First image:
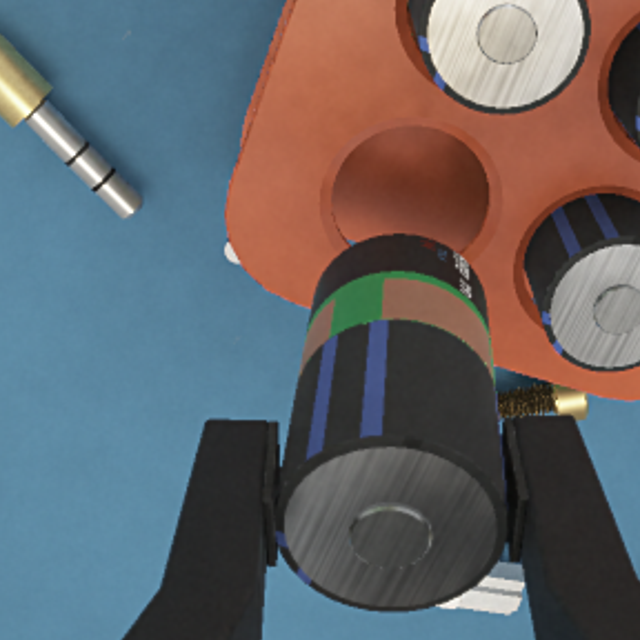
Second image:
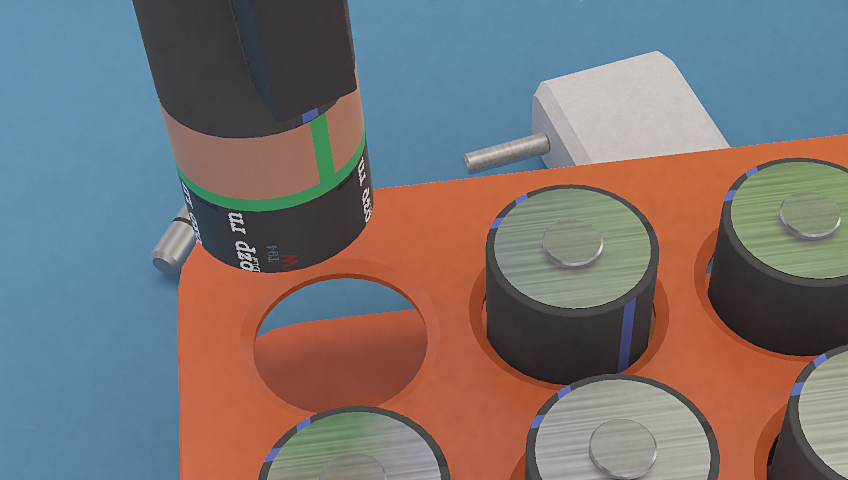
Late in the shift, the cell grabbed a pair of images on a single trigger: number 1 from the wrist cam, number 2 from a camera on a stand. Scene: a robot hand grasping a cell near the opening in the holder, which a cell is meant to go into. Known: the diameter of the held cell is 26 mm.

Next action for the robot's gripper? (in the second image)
Swing the cell's back end 3.7° closer to the camera, pivoting on its leading end. Move the cell 5.4 mm right and 2.0 mm closer to the camera. Then slide it straight in.
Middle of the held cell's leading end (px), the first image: (399, 311)
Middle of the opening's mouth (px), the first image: (411, 204)
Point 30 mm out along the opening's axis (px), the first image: (424, 285)
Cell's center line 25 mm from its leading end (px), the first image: (395, 405)
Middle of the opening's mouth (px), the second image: (339, 336)
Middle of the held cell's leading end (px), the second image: (282, 207)
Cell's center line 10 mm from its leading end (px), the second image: (272, 155)
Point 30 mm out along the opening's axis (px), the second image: (322, 209)
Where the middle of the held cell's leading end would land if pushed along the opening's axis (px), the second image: (303, 331)
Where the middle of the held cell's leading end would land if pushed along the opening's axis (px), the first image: (390, 228)
